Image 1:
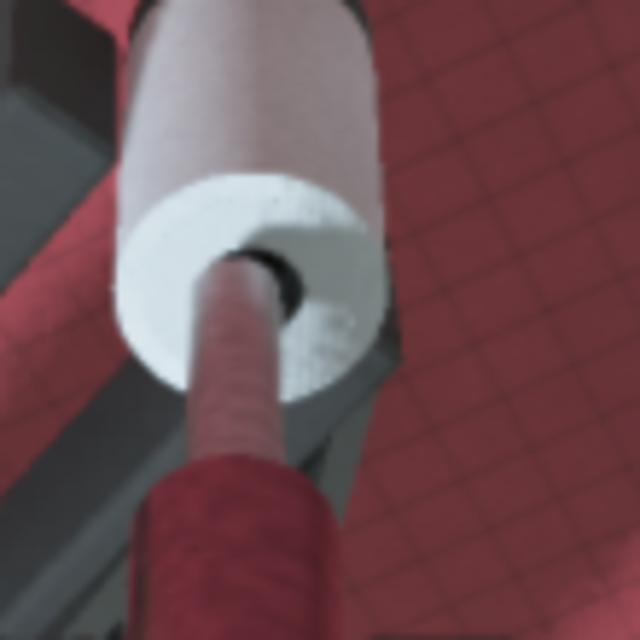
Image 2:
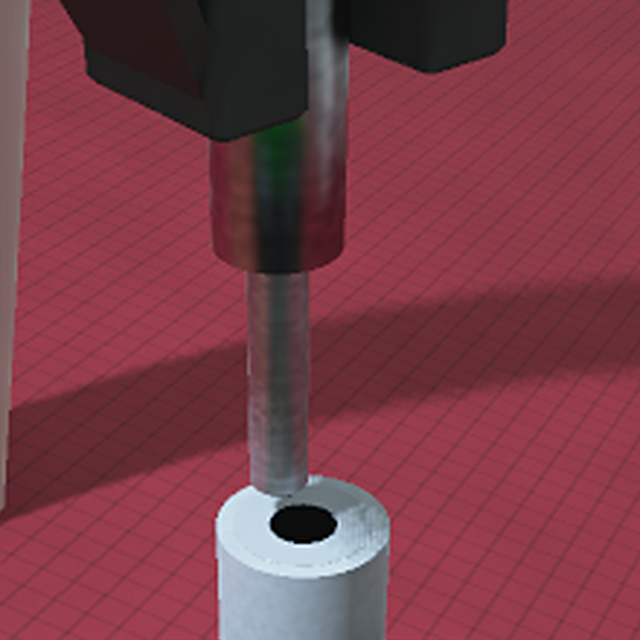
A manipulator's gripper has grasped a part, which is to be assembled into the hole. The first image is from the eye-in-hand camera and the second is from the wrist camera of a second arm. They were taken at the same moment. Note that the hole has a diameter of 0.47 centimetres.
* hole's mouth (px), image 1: (251, 292)
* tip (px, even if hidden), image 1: (234, 290)
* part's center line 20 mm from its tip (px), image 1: (234, 570)
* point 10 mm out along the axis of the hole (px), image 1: (252, 422)
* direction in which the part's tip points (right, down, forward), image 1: [0.02, -0.65, 0.76]
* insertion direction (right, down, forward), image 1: [0.02, -0.65, 0.76]
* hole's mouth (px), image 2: (303, 524)
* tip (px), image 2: (279, 486)
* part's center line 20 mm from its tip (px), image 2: (277, 212)
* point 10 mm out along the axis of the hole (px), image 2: (304, 399)
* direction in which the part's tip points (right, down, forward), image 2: [-0.01, 0.75, 0.67]
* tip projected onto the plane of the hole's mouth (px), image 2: (279, 516)
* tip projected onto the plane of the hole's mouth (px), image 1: (234, 258)

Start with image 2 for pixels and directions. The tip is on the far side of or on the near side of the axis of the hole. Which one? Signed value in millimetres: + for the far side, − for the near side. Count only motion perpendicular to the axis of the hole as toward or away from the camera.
+1

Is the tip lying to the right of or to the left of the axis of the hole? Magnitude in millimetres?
left, 2 mm

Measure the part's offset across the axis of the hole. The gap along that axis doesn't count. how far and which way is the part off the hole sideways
2 mm left

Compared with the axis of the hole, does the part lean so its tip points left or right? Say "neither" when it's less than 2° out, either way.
neither

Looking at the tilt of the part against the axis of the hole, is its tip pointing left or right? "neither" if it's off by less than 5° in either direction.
neither
